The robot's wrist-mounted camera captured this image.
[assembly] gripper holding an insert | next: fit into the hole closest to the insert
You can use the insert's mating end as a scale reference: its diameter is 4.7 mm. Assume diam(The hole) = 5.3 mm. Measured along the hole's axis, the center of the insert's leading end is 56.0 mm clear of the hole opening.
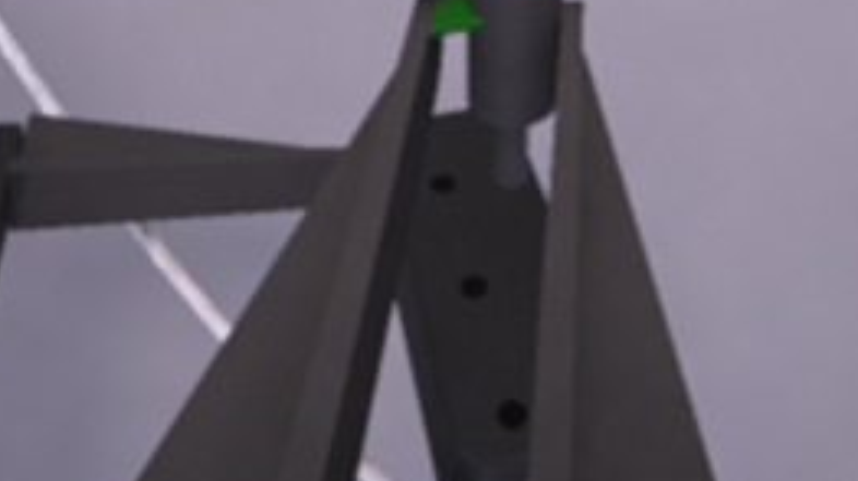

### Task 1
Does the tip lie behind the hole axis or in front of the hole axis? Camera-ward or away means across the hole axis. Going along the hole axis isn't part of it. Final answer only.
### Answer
In front

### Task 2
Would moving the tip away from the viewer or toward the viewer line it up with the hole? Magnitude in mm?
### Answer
1 mm away

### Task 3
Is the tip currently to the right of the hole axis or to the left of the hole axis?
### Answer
Left

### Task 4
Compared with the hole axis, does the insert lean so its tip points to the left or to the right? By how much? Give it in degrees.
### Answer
2 deg right

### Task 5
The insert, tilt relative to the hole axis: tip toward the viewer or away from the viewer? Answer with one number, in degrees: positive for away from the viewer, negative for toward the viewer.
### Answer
1
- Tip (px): [511, 176]
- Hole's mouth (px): [512, 414]
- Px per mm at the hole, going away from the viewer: 5.7
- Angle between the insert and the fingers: 90 deg
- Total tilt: 2 deg
